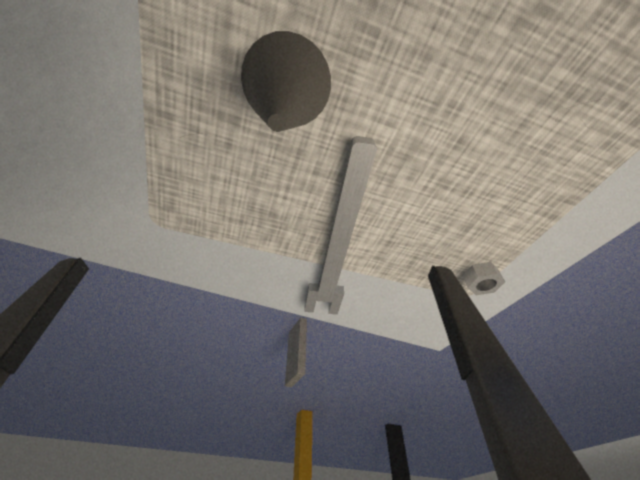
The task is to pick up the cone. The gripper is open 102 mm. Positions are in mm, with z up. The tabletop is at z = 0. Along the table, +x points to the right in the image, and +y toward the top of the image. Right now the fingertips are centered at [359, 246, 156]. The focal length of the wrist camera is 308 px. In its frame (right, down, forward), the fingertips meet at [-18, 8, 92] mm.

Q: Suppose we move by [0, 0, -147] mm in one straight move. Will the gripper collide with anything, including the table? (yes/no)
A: no

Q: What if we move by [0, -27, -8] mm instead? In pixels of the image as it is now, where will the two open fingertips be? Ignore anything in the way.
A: [134, 296] and [407, 301]

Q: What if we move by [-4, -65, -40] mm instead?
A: [183, 289] and [374, 293]
